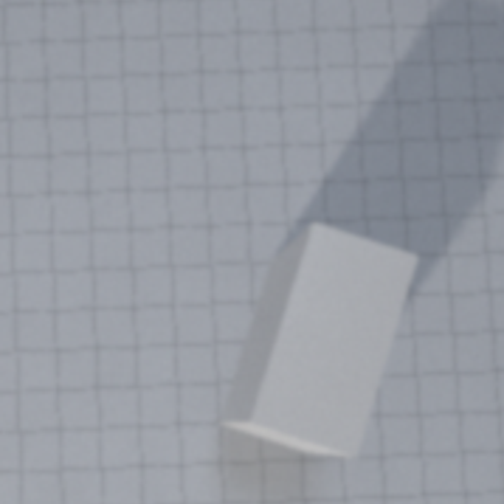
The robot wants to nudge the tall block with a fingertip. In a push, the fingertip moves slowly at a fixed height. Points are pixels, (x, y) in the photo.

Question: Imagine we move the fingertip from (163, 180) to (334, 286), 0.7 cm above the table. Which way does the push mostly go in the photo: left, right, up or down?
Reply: right

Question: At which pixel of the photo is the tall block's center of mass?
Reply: (308, 347)

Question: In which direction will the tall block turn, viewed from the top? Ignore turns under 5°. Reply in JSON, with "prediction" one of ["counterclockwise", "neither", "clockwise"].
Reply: {"prediction": "clockwise"}
